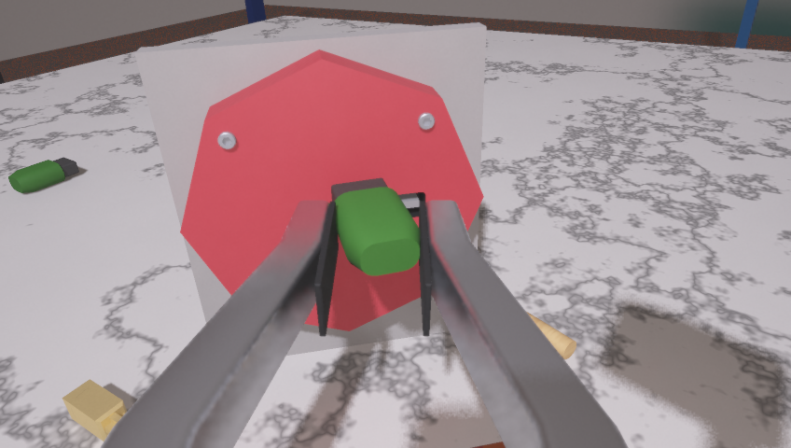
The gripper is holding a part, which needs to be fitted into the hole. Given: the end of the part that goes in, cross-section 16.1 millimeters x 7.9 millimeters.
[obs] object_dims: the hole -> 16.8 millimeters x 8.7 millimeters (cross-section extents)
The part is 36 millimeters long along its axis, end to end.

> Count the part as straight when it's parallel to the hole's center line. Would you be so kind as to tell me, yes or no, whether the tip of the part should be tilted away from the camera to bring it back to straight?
Yes

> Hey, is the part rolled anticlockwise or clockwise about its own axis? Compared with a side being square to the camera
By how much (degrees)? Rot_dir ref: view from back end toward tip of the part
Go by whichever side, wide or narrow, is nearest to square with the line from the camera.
Clockwise, 21 deg

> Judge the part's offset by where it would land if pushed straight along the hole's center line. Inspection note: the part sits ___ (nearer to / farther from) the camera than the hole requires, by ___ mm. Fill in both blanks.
Nearer to, 10.5 mm

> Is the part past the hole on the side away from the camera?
No

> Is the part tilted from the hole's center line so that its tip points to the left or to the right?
Left
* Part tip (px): (357, 192)
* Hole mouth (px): (399, 207)
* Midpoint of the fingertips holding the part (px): (377, 224)
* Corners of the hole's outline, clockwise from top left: (372, 197), (425, 191), (426, 215), (373, 222)
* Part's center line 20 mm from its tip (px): (374, 225)
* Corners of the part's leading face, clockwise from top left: (330, 184), (383, 177), (383, 200), (332, 207)
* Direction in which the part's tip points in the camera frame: [-0.28, -0.50, 0.82]
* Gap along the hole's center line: 2.1 mm
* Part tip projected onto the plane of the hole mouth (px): (357, 189)
